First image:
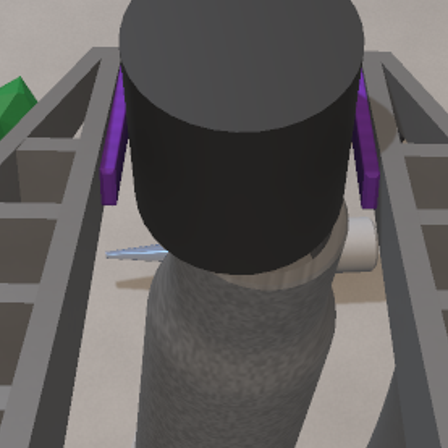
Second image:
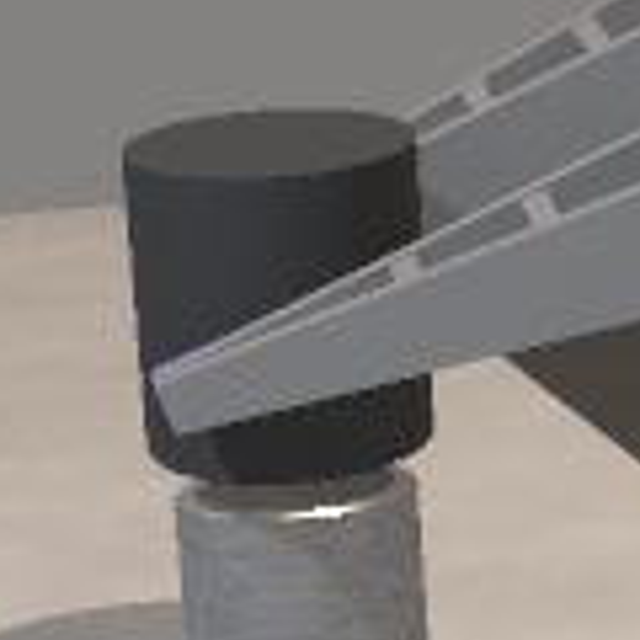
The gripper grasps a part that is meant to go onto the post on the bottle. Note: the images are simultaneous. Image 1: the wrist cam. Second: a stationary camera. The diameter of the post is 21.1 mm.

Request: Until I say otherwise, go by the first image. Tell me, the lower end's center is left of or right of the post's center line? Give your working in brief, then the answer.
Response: Lower end at (239, 184), post at (263, 210)
Gap along the axis ≈ 4.8 mm
Pushed straight on, it lands at (235, 206)
Its miss has a component of 27.9 px left
Scale that way ≈ 8.28 px/mm
Offset = 27.9 / 8.28 = 3.4 mm
So: Left
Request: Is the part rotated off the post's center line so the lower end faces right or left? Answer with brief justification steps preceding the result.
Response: Lower end at (239, 184)
20 mm back along its center line: (241, 74)
If it were straight, that would be at (259, 74)
The difference has a component of 17.8 px left
At about 9.59 px/mm, that's 17.8 / 9.59 = 1.9 mm
Its rear end leans asin(1.9 / 20) = 5° that way, so its lower end points right
So: Right
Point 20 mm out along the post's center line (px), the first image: (285, 107)
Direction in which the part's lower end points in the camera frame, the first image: [-0.01, 0.67, 0.74]
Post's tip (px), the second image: (295, 484)
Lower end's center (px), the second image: (291, 439)
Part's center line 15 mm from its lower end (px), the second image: (279, 270)
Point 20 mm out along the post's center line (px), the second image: (277, 258)
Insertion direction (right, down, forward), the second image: [0.05, 0.97, 0.22]
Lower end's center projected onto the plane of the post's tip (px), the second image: (295, 493)
